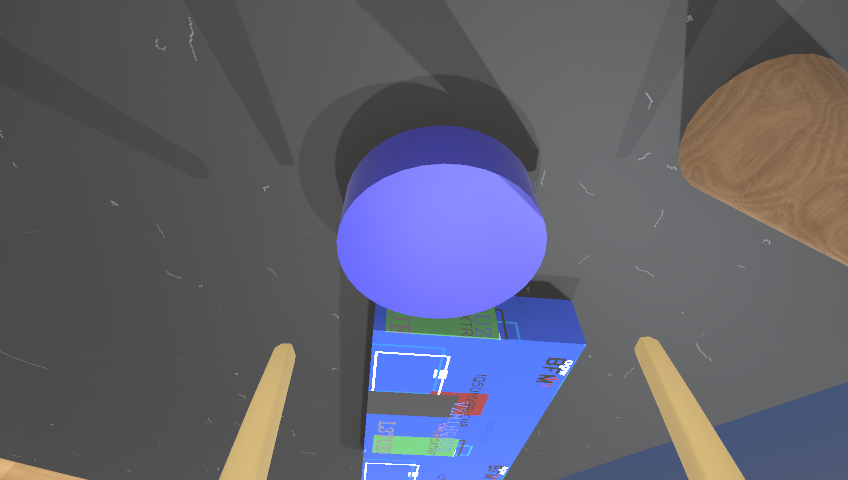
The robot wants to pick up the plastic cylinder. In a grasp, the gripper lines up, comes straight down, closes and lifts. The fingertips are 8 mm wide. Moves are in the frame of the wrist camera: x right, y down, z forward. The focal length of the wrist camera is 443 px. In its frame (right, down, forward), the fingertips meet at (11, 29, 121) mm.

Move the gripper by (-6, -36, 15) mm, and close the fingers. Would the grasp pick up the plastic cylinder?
Yes

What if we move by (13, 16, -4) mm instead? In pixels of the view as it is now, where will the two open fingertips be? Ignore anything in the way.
(336, 415) and (692, 409)

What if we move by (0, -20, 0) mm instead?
(293, 277) and (636, 270)

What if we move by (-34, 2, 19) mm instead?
(204, 342) and (500, 336)

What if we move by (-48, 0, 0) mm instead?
(117, 349) and (459, 343)

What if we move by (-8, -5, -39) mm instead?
(192, 376) and (696, 366)

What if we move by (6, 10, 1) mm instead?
(317, 384) and (659, 378)

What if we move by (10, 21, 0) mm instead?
(328, 425) and (672, 419)

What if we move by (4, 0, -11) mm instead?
(297, 360) and (674, 353)
